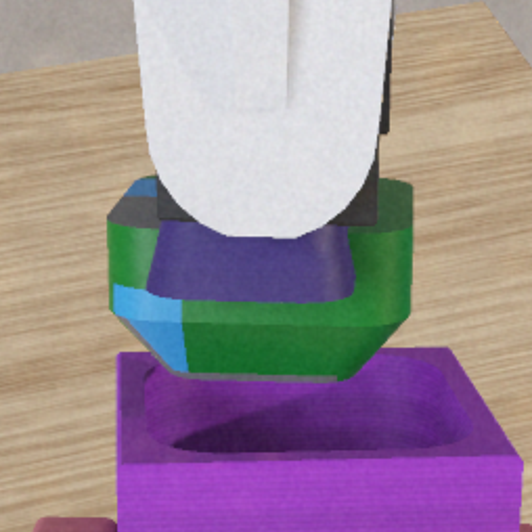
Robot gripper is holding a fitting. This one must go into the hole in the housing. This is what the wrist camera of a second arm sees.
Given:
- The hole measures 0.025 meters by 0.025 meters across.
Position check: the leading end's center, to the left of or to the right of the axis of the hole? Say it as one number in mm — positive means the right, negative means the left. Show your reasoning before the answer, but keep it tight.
Leading end at [266, 354], hole at [302, 399]
Gap along the axis ≈ 4.6 mm
Pushed straight in, it lands at [266, 411]
Its miss has a component of 35.5 px to the left
Scale that way ≈ 12.64 px/mm
Offset = 35.5 / 12.64 = 2.8 mm
So: -2.8
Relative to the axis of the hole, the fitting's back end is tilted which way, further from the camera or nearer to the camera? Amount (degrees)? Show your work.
If it were straight, the fitting would be seen about 74° from end-on
It's seen about 74° from end-on
Its back end leans 74 - 74 = 0°
So: 0 deg
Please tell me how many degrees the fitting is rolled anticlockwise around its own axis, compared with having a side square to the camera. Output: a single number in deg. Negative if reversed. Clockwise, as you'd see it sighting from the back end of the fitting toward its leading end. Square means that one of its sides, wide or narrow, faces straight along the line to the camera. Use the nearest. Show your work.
Across its leading end, its midline runs from [175, 352] to [357, 357]
Square to the camera, that would run from [175, 354] to [357, 355]
So it's rolled about 4° clockwise
So: -4
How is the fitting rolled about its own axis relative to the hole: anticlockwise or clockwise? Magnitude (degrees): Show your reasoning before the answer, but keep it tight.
Across its leading end, its midline runs from [175, 352] to [357, 357]
Matched to the hole, that would run from [175, 356] to [357, 353]
So it's rolled about 9° clockwise
So: clockwise, 9 deg
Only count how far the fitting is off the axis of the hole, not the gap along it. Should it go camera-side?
No.
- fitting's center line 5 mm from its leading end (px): [266, 291]
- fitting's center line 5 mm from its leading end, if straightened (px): [266, 291]
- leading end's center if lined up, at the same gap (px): [302, 343]
